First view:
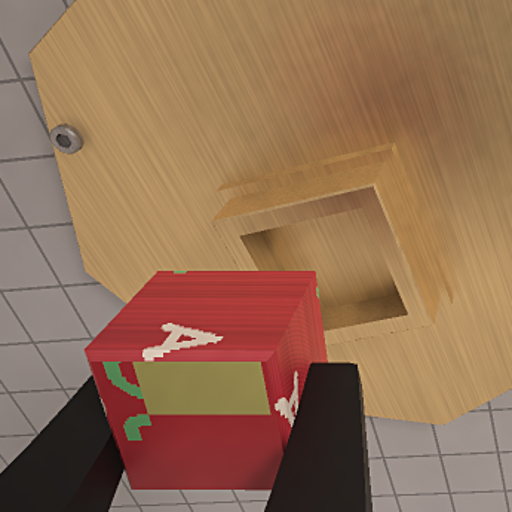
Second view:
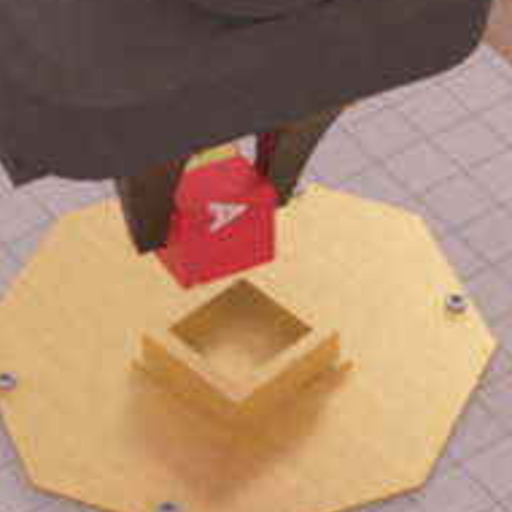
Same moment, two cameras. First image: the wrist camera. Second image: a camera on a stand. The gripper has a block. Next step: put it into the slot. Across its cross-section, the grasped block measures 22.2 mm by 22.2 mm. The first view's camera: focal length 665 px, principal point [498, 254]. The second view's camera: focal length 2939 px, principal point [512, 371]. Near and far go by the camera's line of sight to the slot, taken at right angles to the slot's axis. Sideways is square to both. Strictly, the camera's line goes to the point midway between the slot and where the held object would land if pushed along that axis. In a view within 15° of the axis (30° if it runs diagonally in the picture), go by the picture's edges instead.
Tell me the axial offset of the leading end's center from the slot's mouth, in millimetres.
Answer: 22.1 mm
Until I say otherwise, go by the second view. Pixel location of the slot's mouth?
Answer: [240, 329]
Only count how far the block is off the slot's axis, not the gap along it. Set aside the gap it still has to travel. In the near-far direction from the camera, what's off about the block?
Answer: It's too far from the camera.
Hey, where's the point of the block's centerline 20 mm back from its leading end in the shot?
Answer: [203, 176]
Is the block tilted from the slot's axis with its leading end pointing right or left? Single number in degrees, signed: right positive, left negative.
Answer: -1
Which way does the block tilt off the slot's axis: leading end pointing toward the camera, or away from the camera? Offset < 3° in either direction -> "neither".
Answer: toward
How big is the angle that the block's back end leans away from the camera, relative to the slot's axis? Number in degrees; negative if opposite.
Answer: 6
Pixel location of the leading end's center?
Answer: [207, 251]
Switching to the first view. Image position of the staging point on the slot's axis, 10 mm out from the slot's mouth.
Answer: [310, 310]
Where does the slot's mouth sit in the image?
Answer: [326, 276]
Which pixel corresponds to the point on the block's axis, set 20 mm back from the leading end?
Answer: [199, 423]
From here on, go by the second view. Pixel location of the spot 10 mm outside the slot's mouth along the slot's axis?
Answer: [238, 297]
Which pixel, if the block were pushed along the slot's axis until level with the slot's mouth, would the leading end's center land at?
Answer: [211, 323]
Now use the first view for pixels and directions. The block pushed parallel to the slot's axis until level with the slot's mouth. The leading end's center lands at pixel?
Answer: [297, 253]
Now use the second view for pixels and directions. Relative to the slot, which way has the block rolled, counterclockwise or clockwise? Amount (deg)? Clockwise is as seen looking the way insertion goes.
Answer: clockwise, 16°
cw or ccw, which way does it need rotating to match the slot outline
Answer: ccw
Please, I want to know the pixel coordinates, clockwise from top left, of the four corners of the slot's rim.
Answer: [164, 329], [242, 276], [315, 329], [237, 384]
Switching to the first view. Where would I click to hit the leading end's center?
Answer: [251, 332]
